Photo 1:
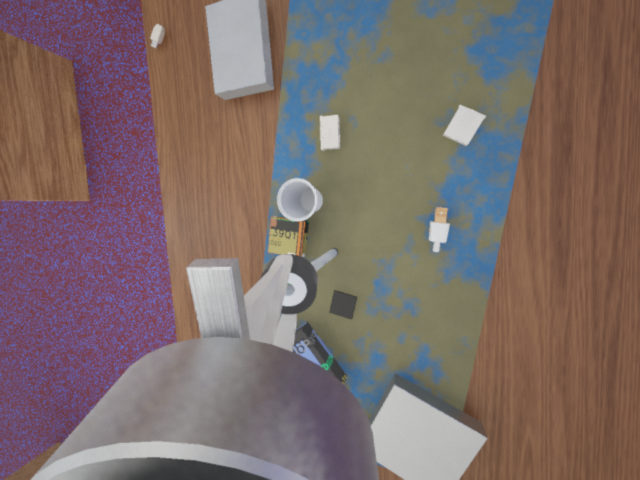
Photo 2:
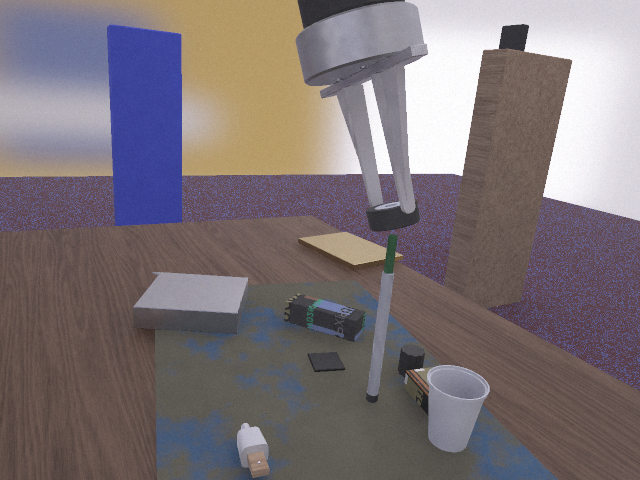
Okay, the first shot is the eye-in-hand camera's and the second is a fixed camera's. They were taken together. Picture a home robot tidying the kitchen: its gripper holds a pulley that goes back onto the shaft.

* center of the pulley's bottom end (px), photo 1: [290, 278]
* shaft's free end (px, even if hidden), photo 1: [290, 284]
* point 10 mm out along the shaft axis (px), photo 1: [284, 288]
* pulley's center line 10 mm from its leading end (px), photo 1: [288, 286]
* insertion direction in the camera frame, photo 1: [0.28, -0.11, 0.96]
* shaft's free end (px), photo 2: [393, 235]
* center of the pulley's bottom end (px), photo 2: [395, 224]
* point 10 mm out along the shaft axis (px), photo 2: [394, 221]
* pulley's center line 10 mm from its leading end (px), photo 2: [392, 210]
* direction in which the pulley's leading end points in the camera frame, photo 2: [0.22, 0.96, 0.18]
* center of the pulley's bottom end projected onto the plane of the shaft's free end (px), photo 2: [393, 238]
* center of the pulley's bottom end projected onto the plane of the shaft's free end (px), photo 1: [296, 274]
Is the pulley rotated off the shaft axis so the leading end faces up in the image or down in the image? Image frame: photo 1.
up
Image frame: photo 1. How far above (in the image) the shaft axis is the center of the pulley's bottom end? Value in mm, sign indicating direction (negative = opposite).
6.7
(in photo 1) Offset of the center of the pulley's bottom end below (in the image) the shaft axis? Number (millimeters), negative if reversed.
-6.7
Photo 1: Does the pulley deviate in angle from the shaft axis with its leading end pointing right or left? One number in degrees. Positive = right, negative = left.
-13
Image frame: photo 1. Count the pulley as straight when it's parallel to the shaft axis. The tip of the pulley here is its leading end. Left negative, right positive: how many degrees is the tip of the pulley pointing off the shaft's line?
-13°
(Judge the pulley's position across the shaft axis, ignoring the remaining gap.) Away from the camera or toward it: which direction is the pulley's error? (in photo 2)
Toward the camera.
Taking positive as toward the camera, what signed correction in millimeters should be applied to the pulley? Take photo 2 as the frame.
-8.0 mm
